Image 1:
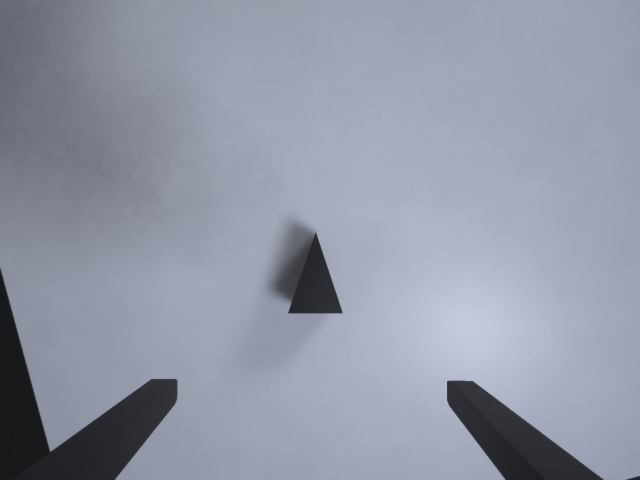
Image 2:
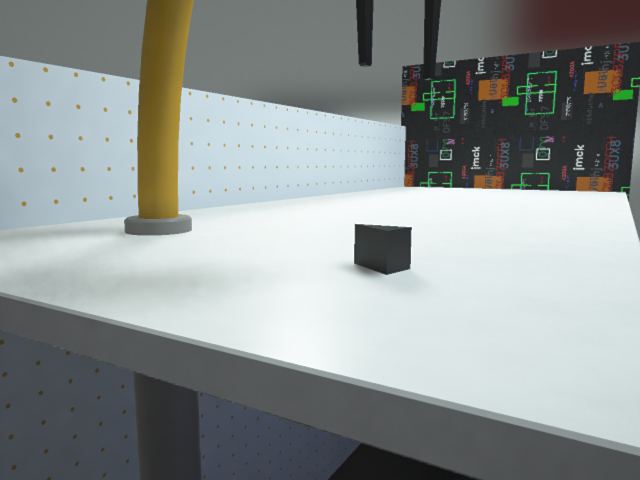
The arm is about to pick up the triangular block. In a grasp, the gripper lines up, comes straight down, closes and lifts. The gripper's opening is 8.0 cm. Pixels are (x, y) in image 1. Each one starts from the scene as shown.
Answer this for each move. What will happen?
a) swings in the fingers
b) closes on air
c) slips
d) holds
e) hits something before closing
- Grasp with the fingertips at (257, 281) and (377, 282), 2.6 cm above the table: d
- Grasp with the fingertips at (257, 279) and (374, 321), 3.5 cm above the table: d
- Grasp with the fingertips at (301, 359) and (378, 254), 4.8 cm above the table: b
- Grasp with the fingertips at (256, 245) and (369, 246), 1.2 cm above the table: d
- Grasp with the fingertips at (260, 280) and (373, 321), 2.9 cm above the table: d
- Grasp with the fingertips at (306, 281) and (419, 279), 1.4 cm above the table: e
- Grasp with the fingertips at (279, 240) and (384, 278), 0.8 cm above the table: d
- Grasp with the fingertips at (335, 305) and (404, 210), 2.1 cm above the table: e
